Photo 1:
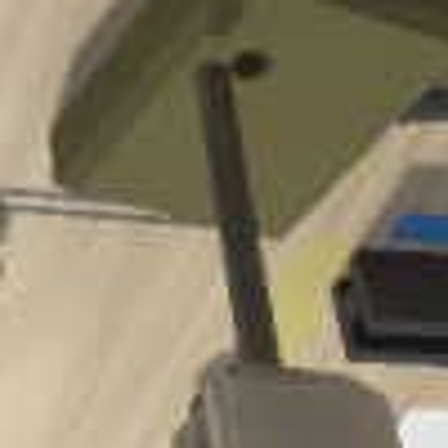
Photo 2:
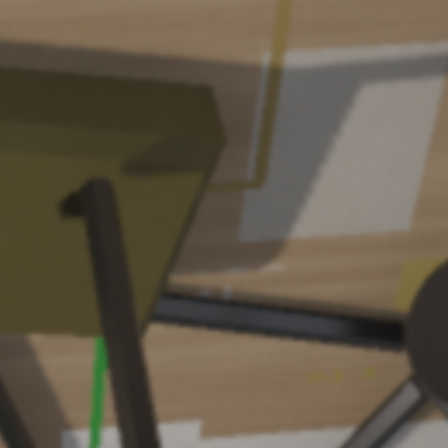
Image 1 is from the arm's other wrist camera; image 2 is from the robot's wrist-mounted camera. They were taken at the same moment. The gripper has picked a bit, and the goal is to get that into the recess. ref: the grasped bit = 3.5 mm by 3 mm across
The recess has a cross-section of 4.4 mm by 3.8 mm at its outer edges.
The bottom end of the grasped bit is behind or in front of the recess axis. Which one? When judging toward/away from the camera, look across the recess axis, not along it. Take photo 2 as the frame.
in front
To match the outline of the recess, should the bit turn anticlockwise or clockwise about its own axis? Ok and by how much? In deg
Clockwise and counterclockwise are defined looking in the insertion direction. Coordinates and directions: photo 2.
Unclear from this view: somewhere between 8° clockwise and 24° anticlockwise. A closer look or another angle would help.
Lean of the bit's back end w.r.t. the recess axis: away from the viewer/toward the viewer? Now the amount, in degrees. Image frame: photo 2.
toward, 1°
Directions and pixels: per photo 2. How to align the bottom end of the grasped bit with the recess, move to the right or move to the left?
left
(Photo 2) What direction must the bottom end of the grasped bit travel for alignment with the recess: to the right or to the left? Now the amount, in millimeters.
left, 2 mm
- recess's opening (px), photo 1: (251, 66)
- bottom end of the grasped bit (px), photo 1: (211, 69)
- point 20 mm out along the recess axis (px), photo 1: (291, 243)
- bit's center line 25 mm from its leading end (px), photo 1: (251, 307)
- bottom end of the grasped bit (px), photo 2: (96, 187)
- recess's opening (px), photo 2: (80, 207)
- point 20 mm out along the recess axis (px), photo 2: (110, 396)
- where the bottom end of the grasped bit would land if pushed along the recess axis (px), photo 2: (93, 170)
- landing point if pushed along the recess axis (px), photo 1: (208, 53)
